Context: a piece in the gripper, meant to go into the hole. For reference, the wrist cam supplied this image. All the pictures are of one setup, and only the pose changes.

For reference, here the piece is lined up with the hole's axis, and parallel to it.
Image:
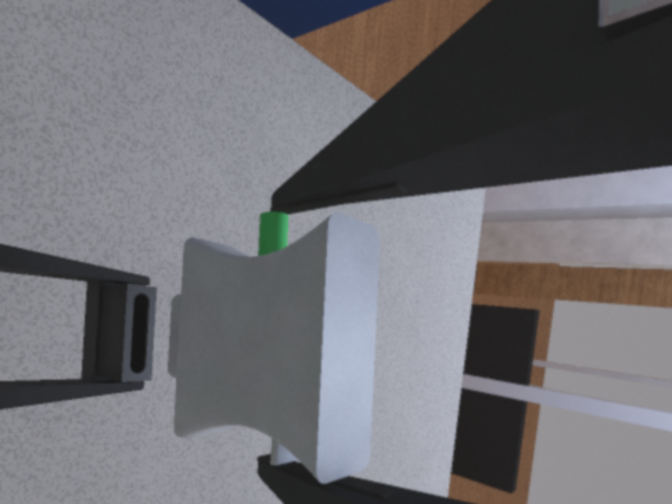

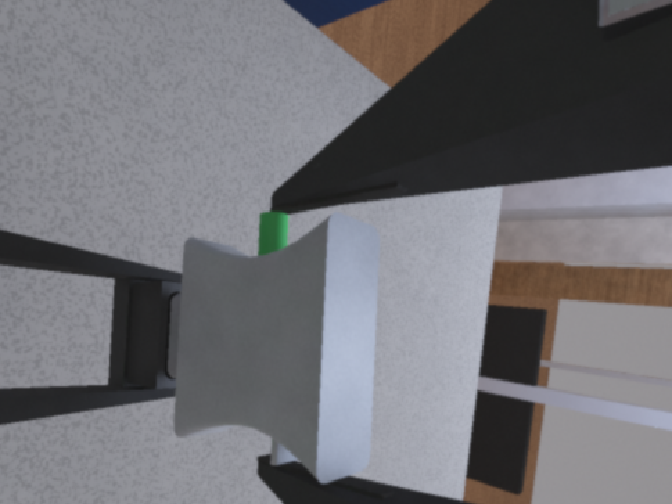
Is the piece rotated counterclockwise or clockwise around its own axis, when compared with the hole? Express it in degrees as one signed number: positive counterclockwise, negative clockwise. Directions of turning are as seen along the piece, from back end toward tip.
0
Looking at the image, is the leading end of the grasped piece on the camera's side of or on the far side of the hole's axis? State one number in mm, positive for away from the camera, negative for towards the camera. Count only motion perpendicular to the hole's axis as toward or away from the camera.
0.0
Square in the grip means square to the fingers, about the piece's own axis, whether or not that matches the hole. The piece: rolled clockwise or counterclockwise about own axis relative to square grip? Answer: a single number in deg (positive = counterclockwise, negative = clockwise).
0
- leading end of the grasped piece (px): (175, 335)

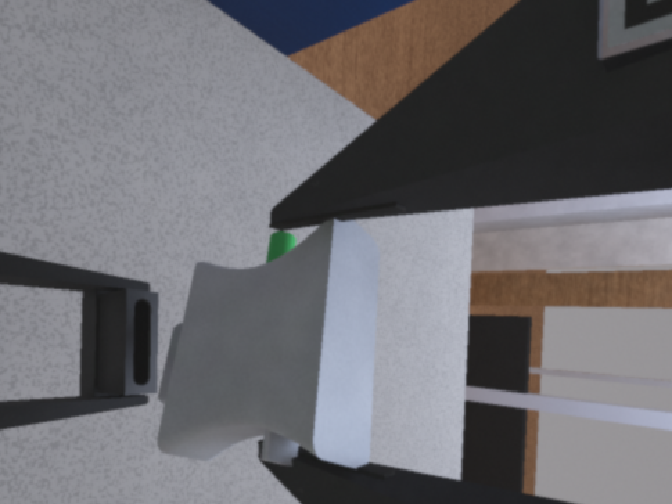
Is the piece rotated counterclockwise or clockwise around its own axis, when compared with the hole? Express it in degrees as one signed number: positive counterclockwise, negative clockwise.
-18
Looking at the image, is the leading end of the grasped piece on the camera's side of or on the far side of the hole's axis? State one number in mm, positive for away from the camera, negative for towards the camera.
3.8
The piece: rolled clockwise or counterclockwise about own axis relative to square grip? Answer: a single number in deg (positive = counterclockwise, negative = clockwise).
-18
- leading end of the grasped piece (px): (171, 363)

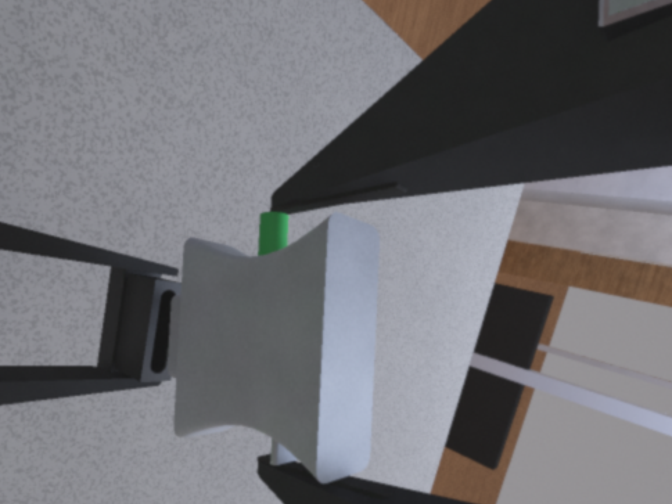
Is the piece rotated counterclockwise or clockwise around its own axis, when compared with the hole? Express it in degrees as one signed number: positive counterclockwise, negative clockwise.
0
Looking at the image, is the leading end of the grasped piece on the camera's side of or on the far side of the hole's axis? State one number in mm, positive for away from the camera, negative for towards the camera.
-0.2
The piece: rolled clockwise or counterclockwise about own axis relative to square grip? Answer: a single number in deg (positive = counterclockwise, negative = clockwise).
0
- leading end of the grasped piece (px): (175, 335)

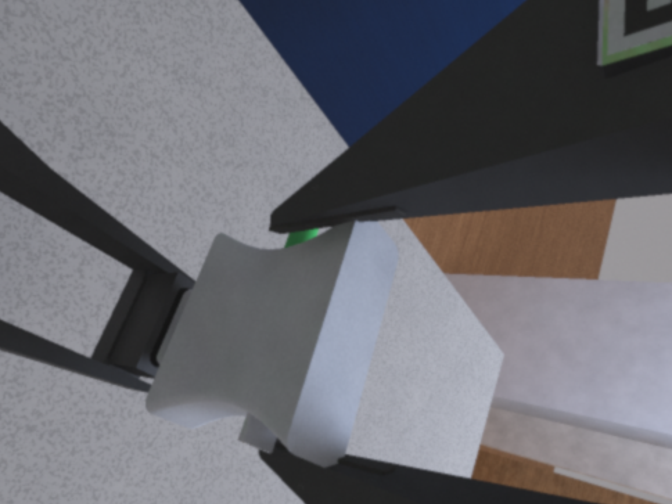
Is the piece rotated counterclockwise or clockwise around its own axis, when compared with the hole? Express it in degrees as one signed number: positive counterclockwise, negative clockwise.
0
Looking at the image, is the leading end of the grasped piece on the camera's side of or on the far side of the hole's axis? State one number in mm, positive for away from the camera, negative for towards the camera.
0.0
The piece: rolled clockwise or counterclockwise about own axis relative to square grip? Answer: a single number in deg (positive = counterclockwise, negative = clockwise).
-23
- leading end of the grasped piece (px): (176, 327)

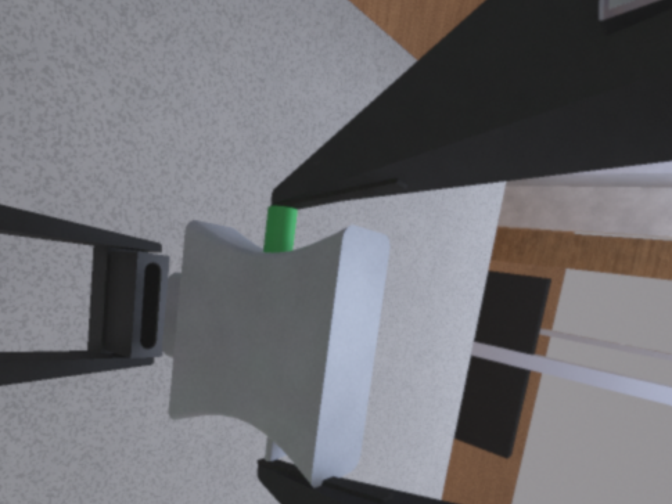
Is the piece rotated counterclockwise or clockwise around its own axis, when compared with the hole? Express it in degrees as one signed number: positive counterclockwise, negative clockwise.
1
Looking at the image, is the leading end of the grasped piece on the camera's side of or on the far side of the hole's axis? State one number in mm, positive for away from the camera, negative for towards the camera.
2.3
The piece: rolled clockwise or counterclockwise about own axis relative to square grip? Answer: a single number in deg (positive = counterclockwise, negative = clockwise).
4
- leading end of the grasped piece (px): (170, 313)

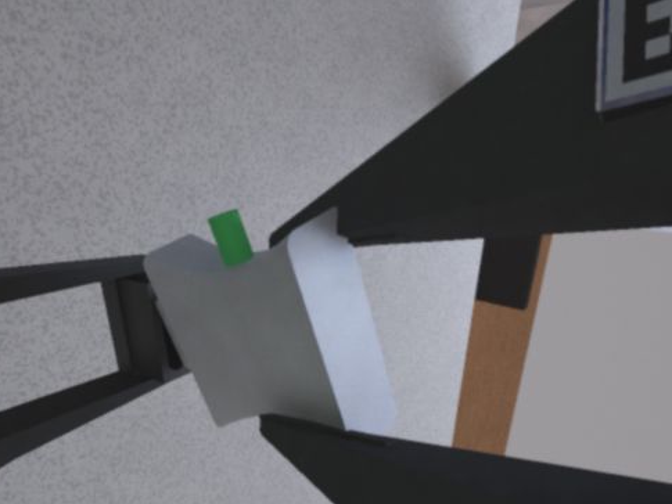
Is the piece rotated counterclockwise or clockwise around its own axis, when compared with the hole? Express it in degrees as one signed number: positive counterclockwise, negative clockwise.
12
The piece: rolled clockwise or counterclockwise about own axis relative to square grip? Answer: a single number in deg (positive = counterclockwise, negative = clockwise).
31
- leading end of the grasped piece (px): (175, 332)

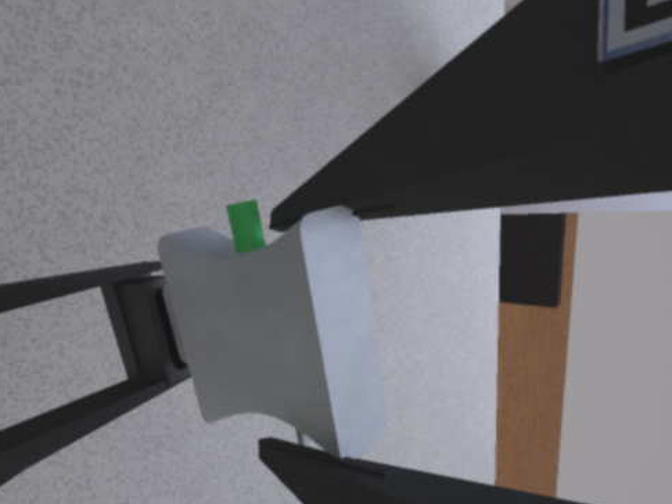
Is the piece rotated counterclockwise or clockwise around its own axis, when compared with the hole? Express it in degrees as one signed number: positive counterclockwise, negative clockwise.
1
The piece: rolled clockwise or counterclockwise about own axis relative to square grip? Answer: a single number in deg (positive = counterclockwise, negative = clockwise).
22
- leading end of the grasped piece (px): (177, 323)
